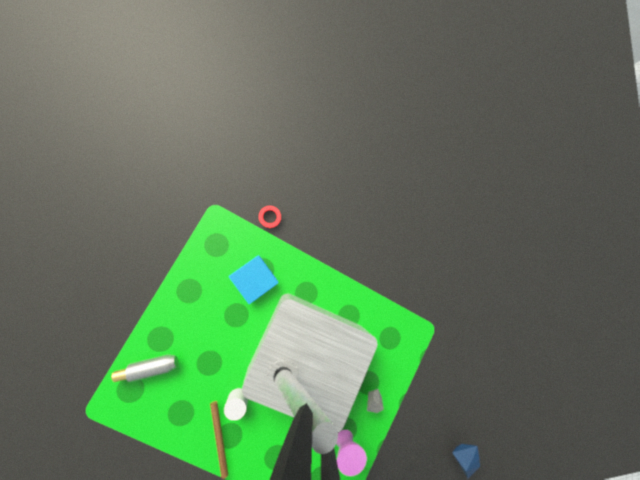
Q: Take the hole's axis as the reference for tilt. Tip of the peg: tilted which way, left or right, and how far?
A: 12° to the left
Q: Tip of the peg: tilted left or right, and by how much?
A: Left by 12°
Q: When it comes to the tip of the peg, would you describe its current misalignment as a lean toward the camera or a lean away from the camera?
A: Away
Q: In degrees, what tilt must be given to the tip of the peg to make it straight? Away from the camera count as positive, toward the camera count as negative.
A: -4°
